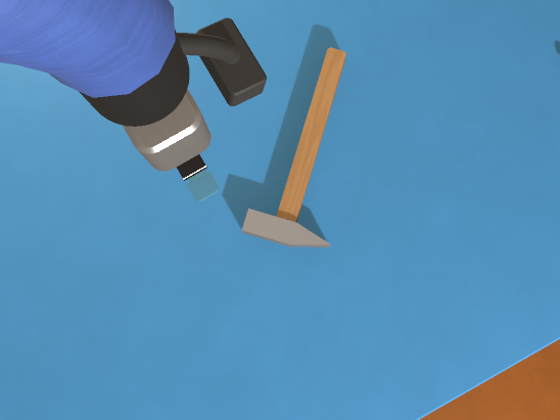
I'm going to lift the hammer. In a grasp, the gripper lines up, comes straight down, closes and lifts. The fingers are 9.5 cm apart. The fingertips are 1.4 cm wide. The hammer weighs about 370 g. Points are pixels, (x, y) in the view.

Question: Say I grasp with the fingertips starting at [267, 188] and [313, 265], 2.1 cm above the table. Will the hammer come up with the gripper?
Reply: Yes.
